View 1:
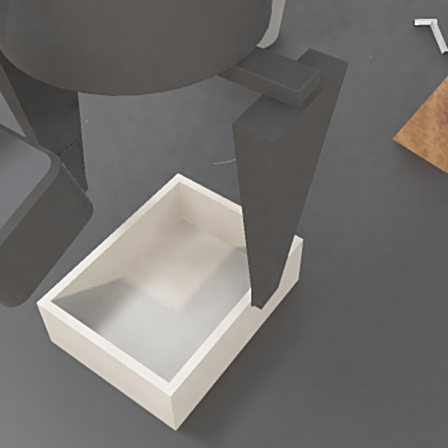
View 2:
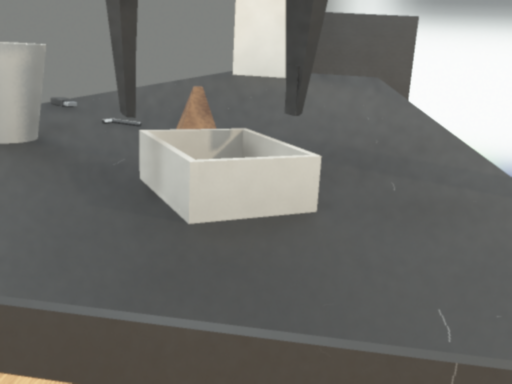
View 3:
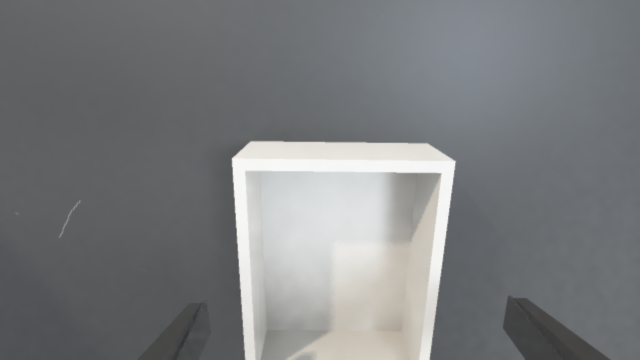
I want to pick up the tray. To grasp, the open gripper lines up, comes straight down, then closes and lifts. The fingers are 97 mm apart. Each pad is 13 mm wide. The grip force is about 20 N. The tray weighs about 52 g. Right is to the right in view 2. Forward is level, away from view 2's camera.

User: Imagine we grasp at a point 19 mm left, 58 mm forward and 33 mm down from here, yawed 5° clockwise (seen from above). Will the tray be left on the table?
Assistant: Yes
